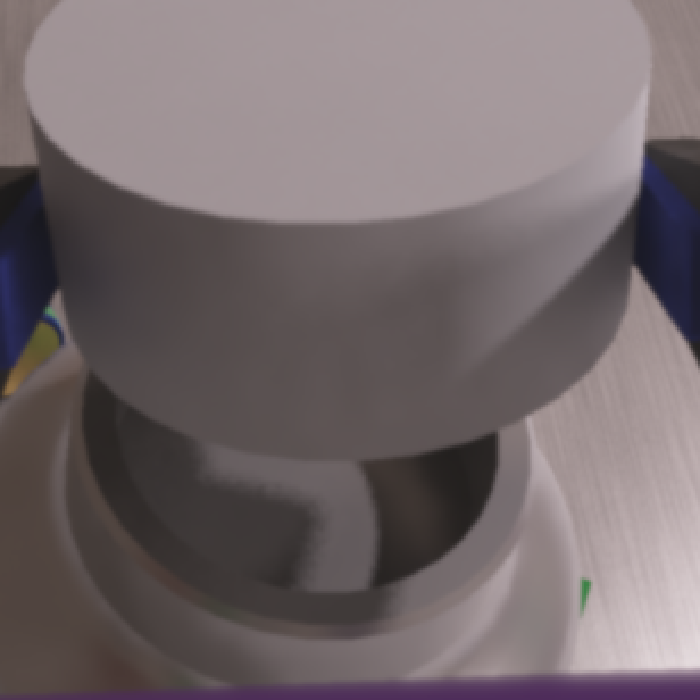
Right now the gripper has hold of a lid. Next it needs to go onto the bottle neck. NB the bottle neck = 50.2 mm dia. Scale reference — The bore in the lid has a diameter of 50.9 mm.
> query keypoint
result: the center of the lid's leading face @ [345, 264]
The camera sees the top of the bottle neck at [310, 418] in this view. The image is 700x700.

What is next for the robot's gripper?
Tilt the lid's top 14.4° to the right and 9.1° nearer to the camera, pivoting on its lower end. Move the lid 1 mm to the right and 3 mm nearer to the camera. Then guide it straight on.
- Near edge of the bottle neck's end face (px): [255, 614]
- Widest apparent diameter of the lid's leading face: 566 px
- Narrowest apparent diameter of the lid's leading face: 347 px
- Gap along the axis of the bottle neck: 21 mm
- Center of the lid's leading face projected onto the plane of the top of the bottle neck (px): [309, 391]
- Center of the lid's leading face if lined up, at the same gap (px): [347, 291]
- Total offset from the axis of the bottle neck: 3 mm
